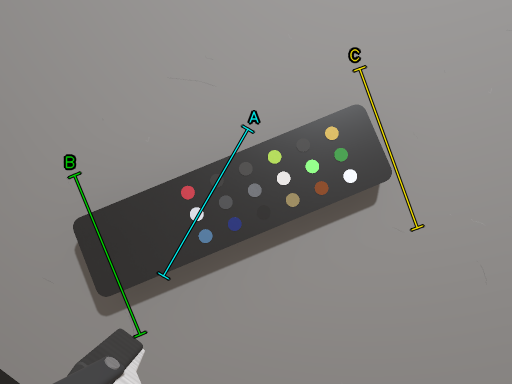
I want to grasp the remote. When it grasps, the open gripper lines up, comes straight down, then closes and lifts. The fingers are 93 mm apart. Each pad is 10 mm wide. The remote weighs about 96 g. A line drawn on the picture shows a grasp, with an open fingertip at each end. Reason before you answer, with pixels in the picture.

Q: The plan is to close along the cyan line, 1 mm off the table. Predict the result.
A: Open fingertips: [163, 275] and [247, 129]
Way in: a finger hits the remote at [151, 278].
Answer: A finger hits the remote on the way in.
